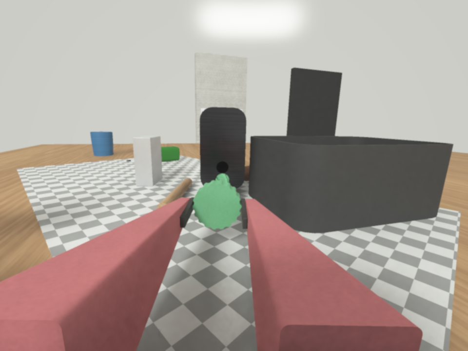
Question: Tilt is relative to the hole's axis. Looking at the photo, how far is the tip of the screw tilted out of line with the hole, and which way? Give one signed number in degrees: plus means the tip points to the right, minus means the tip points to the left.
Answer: 5°
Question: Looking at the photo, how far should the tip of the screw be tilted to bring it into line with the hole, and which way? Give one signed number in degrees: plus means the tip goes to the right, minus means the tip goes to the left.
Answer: -5°
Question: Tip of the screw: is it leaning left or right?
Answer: Right.
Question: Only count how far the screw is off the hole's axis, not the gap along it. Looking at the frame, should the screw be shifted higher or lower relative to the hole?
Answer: Higher
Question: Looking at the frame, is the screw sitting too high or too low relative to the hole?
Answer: Too low
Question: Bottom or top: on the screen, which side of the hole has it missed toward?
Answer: bottom
